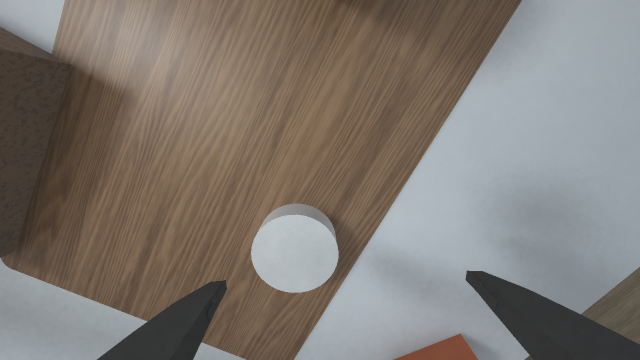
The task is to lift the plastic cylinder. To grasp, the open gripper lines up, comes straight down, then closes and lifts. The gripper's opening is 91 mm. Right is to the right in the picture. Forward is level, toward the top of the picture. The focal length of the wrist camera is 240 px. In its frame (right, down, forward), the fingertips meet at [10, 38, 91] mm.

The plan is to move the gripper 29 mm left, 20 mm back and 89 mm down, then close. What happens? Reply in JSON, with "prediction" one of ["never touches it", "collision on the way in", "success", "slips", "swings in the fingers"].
{"prediction": "success"}
